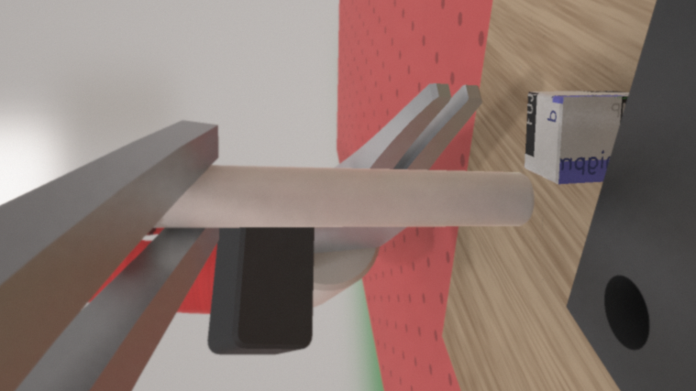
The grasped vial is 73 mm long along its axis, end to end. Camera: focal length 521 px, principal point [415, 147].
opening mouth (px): [625, 311]
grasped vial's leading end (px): [522, 199]
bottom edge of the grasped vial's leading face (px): [524, 223]
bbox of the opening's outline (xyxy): [604, 275, 649, 350]
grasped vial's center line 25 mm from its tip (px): [399, 197]
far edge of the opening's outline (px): [605, 309]
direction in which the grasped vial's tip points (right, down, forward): [0.97, 0.03, 0.25]
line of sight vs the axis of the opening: 57°
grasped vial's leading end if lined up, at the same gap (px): [582, 317]
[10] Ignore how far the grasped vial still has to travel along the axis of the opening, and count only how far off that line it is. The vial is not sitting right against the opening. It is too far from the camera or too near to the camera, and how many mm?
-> Too far from the camera, by 16.0 mm.
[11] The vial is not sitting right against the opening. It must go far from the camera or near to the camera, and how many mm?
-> Near to the camera, by 16.0 mm.
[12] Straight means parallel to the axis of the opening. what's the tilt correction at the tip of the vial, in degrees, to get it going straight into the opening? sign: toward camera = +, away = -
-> +2°
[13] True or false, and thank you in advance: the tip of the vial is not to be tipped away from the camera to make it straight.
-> True
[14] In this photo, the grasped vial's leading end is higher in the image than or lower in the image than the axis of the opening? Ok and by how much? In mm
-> 21.3 mm higher
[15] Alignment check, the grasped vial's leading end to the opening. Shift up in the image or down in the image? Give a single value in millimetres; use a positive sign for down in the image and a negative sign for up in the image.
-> 21.3
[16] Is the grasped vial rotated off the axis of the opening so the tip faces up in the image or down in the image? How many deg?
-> 4° down
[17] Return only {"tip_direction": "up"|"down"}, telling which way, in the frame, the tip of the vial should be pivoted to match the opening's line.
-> {"tip_direction": "up"}
